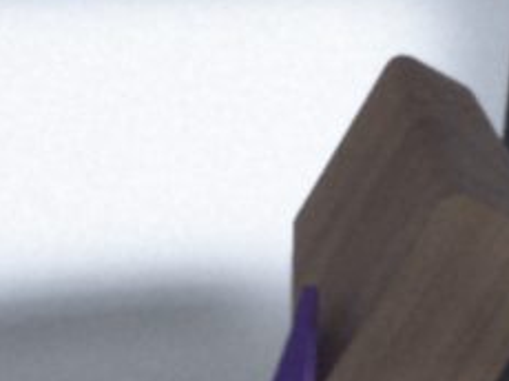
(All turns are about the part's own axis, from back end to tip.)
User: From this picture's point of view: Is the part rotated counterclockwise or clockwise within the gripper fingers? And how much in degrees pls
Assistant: Clockwise, 30.4°
